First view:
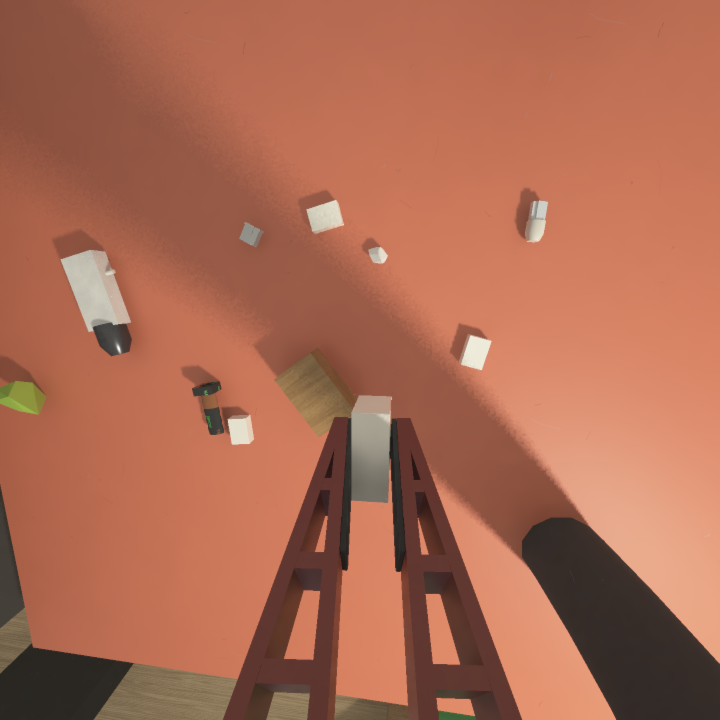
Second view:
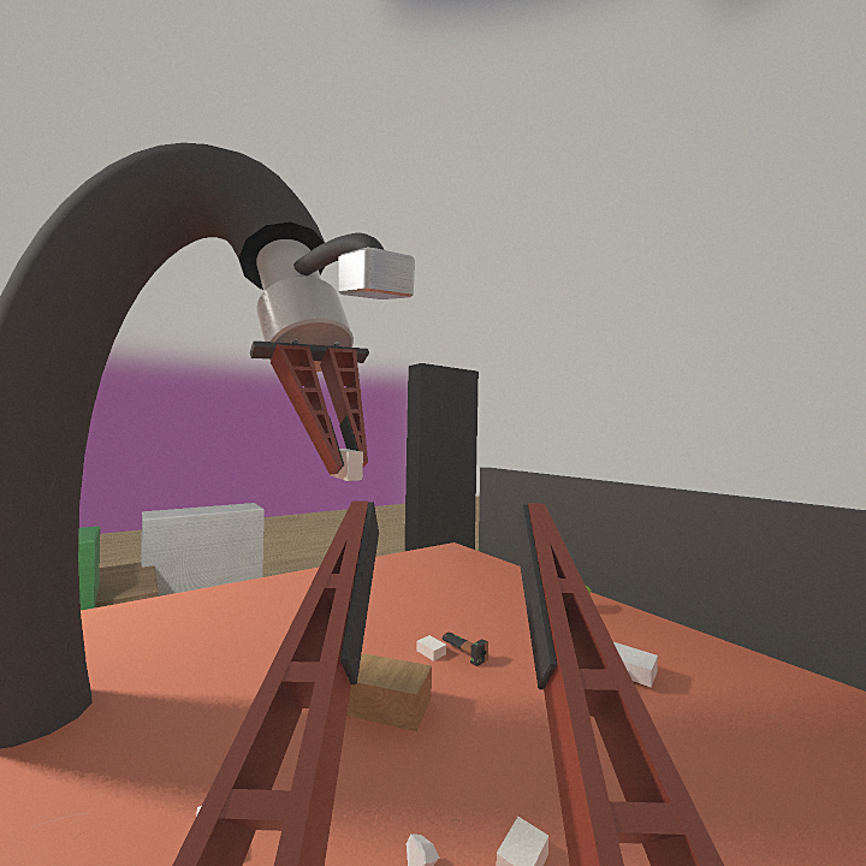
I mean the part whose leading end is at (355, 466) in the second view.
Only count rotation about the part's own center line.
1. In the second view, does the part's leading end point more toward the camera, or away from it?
toward

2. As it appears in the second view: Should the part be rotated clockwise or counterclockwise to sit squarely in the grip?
counterclockwise

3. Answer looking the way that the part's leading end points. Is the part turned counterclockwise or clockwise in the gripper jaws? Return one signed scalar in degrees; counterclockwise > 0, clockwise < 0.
4.8

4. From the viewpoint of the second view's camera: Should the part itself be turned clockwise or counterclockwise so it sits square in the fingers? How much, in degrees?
counterclockwise, 4.8°

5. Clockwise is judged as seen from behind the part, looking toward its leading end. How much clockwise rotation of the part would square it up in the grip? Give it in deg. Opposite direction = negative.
4.8
